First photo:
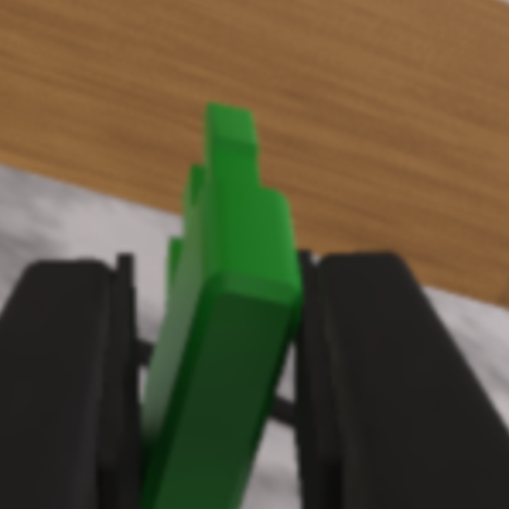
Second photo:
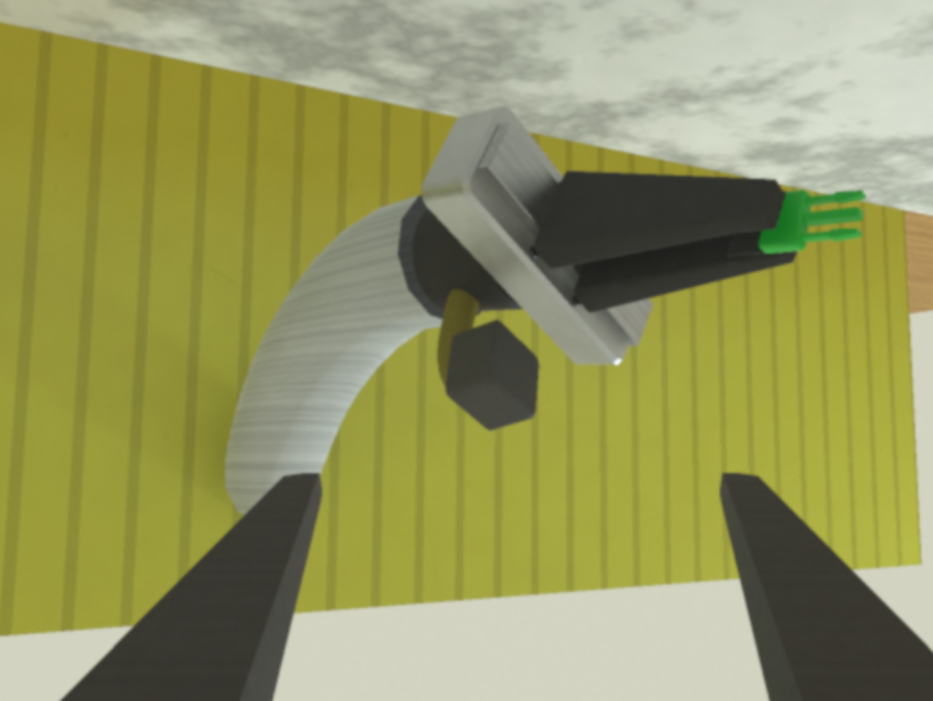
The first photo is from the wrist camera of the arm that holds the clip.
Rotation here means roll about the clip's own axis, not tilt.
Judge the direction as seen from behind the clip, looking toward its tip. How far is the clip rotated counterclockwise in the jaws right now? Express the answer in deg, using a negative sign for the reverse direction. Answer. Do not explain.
-16
